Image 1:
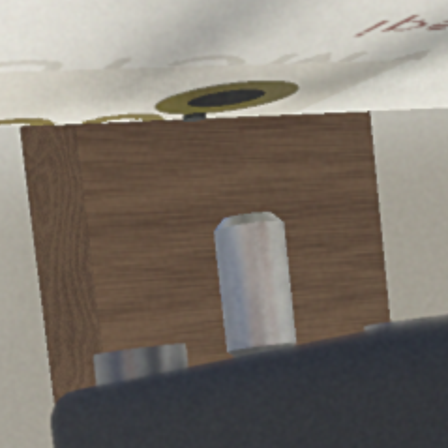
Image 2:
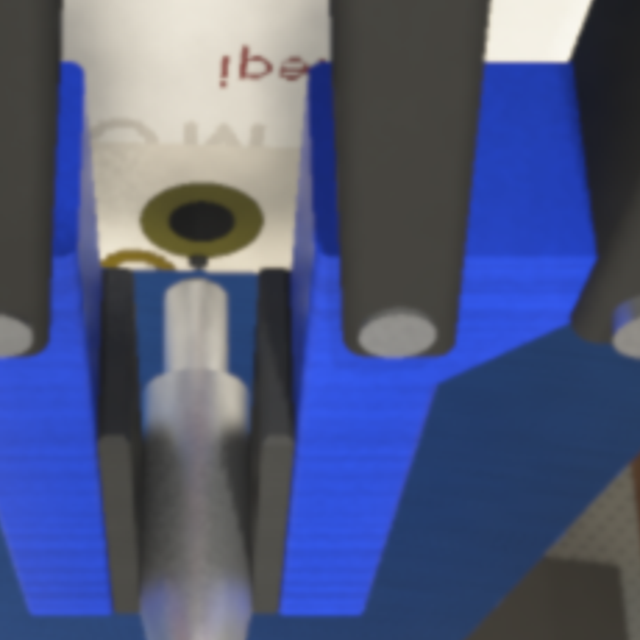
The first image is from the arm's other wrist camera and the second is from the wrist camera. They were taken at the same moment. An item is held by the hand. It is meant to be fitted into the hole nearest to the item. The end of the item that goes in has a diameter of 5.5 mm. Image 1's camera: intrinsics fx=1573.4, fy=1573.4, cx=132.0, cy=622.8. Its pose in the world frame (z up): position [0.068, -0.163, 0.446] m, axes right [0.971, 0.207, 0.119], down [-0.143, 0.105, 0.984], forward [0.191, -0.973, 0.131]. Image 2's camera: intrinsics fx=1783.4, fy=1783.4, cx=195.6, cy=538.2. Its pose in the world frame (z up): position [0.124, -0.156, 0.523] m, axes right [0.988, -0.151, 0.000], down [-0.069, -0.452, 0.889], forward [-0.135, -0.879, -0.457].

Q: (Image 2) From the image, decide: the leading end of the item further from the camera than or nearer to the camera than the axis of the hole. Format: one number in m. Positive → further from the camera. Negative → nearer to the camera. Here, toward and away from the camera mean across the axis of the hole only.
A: -0.0026

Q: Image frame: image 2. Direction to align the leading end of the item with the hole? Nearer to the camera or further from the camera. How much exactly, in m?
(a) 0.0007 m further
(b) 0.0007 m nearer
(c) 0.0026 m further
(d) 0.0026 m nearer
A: c
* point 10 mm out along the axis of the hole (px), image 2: (201,311)
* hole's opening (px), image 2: (201,221)
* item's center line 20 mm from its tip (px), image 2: (195,489)

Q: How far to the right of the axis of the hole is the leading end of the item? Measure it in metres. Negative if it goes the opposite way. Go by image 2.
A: -0.0005
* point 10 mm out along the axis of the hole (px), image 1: (240,226)
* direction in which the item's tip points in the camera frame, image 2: [0.00, -0.89, 0.46]
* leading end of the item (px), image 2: (195,291)
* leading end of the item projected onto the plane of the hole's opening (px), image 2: (195,204)
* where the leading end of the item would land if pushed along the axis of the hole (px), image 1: (233,90)
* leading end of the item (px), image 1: (247,216)
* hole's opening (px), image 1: (226,97)
